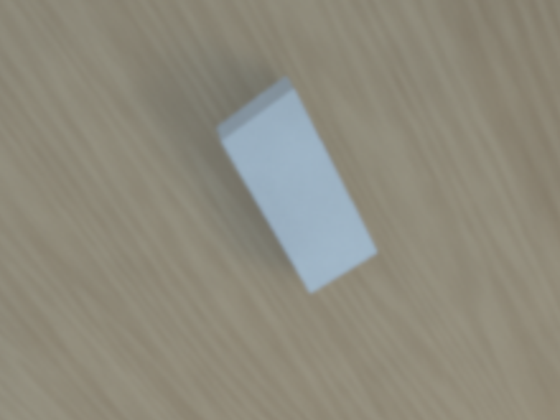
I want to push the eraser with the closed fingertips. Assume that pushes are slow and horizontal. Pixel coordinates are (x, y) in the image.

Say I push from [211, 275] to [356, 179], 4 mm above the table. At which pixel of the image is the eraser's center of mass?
[299, 191]

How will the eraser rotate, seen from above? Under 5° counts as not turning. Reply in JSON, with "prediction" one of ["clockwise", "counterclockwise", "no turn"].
{"prediction": "counterclockwise"}
